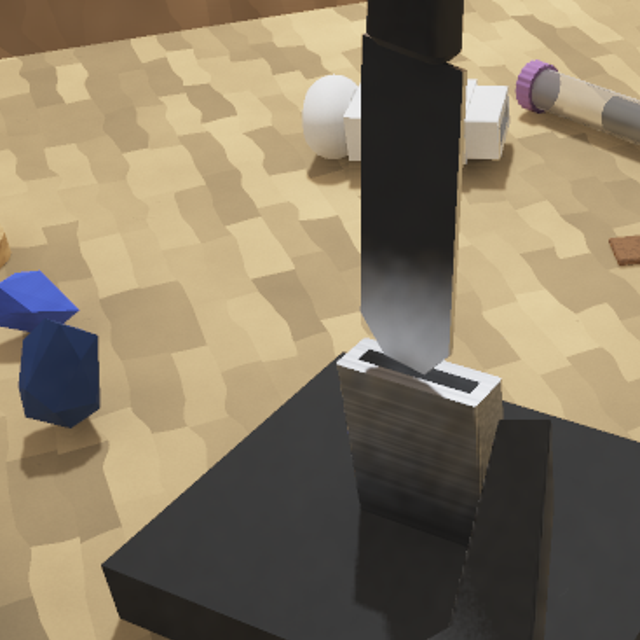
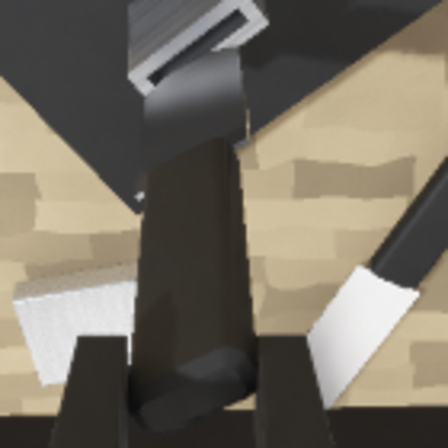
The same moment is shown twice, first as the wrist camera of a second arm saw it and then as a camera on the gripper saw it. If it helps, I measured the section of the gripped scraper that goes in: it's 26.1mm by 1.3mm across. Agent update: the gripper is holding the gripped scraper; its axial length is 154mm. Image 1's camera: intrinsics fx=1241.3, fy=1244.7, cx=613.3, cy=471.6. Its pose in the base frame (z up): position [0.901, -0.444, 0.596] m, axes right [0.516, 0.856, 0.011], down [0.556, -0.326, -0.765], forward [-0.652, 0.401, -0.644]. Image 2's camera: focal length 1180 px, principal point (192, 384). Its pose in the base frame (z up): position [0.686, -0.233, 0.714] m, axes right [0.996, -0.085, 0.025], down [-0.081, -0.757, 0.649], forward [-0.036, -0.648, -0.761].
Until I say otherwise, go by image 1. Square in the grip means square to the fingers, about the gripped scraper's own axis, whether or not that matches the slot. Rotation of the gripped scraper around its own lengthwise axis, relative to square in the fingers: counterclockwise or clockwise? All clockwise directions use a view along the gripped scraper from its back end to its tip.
Counterclockwise

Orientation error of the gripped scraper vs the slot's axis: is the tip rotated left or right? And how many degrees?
Left, 7 degrees

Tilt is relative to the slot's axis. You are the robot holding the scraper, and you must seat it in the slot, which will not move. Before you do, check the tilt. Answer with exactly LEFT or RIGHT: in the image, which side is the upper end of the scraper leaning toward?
RIGHT

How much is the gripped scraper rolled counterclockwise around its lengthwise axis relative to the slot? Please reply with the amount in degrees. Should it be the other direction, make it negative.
-10

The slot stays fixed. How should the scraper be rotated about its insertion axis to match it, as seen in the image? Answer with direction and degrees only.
counterclockwise 10 degrees

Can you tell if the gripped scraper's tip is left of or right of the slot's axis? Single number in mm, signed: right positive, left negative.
-2.8

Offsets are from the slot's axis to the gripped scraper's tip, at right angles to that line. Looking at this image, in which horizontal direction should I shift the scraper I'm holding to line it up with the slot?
To the right.

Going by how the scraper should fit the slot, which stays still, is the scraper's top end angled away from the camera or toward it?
The top end is angled 3 degrees away from the camera.

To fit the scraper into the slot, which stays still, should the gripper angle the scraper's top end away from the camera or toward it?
Angle the top end 3 degrees toward the camera.
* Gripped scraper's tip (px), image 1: (404, 363)
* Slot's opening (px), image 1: (418, 370)
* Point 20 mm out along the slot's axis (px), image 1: (409, 294)
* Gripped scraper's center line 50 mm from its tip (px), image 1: (410, 149)
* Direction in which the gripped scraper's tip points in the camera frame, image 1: [-0.12, 0.81, 0.57]
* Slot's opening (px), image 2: (196, 49)
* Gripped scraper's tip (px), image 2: (192, 62)
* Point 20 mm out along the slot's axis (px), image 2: (199, 86)
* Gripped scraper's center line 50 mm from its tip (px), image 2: (192, 134)
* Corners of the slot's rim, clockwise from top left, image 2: (145, 77), (238, 7), (249, 21), (157, 90)
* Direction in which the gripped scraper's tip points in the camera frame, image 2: [0.00, -0.54, 0.84]
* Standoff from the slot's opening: 1.9 mm
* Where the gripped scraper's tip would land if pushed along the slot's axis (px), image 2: (192, 59)
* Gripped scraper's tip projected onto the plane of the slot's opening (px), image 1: (405, 370)
